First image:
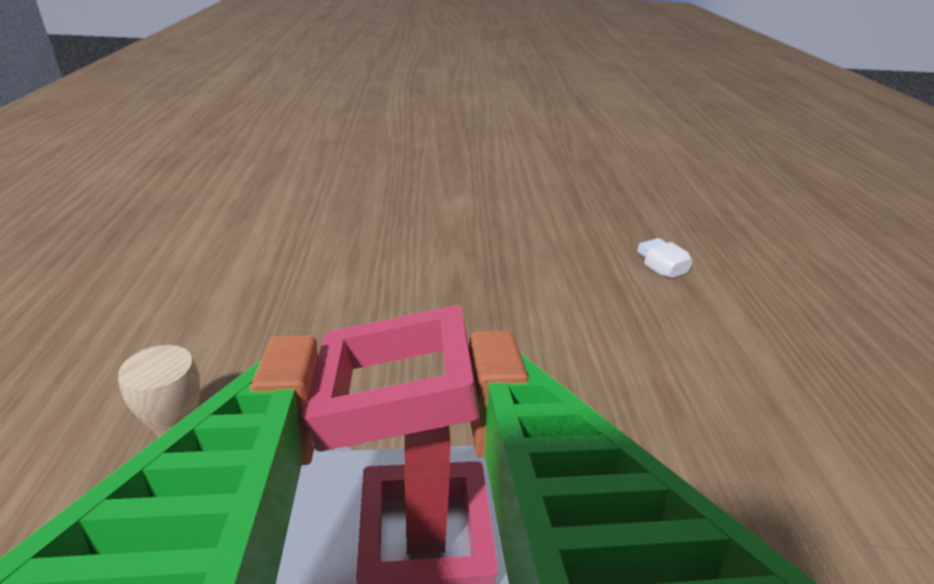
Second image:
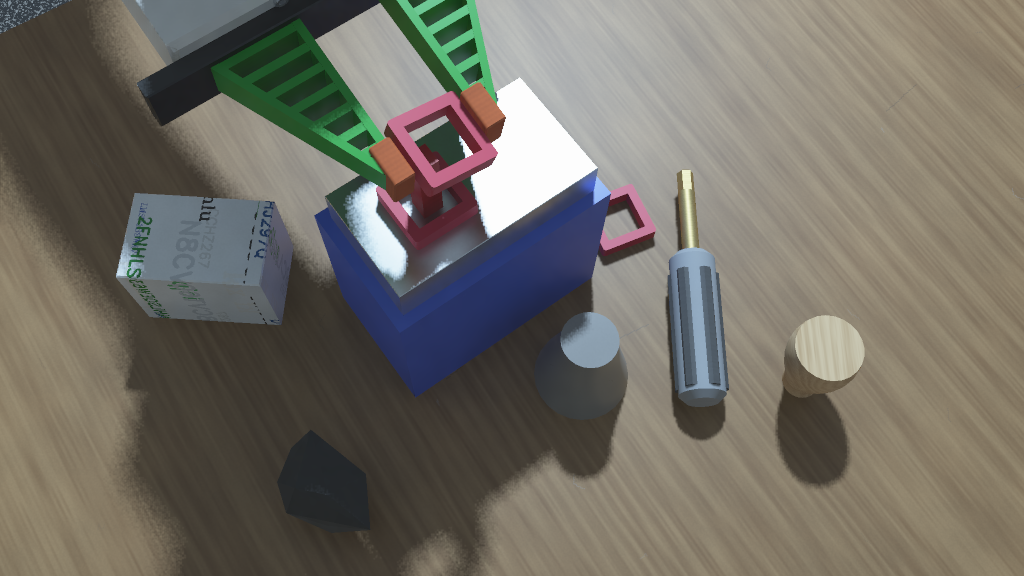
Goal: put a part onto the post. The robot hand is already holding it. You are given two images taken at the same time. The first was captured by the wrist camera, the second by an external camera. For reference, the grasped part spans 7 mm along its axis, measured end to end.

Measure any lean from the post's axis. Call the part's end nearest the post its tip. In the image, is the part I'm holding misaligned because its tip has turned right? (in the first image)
Yes
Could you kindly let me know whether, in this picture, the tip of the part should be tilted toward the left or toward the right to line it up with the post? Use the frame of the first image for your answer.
The tip should be tilted toward the left.
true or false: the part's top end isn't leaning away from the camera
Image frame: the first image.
false
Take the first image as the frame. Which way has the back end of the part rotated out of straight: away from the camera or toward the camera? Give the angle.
Away from the camera, 9°
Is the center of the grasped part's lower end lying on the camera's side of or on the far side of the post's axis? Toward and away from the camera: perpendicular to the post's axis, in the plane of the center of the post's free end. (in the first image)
far side
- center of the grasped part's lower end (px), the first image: (399, 387)
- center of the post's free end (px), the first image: (426, 425)
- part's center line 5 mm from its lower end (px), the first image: (392, 363)
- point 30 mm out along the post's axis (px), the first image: (428, 279)
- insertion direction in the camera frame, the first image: [-0.05, 0.82, 0.57]
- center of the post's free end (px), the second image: (421, 158)
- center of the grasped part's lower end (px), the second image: (438, 148)
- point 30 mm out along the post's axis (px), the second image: (415, 106)
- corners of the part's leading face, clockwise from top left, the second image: (382, 132), (448, 100), (493, 164), (428, 198)
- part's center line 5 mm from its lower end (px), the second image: (442, 140)
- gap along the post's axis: 6.0 mm
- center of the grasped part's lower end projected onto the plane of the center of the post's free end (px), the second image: (439, 158)
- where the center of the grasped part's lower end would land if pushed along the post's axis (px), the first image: (400, 412)
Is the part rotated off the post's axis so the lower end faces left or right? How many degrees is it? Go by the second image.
left, 15°
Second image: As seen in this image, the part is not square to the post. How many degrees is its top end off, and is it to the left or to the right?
15 degrees, to the right
